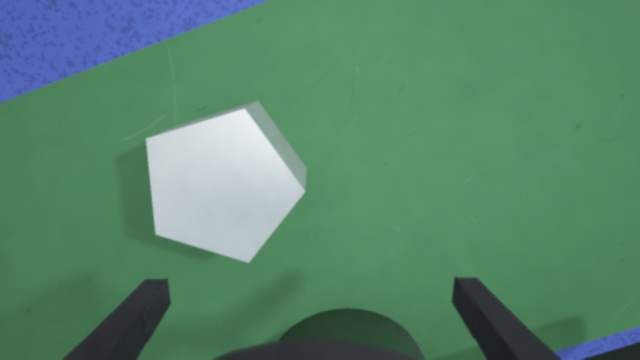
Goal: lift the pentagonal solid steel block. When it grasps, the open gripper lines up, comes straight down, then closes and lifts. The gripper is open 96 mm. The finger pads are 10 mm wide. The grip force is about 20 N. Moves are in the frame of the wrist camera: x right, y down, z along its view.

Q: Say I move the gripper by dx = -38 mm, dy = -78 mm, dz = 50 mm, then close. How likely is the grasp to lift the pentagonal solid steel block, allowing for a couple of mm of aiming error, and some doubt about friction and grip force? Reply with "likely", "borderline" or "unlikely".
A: unlikely

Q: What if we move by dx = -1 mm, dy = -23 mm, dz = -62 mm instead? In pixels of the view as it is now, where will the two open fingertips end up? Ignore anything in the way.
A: [24, 260] and [564, 257]

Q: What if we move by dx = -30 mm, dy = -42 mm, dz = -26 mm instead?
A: [20, 161] and [375, 162]

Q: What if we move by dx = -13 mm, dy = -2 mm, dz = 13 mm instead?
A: [148, 275] and [406, 274]

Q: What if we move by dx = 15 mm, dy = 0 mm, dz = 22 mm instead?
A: [230, 274] and [472, 273]

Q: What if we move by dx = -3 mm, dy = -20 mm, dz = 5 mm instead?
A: [165, 230] and [438, 229]

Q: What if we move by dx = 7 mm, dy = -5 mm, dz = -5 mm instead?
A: [186, 279] and [480, 278]
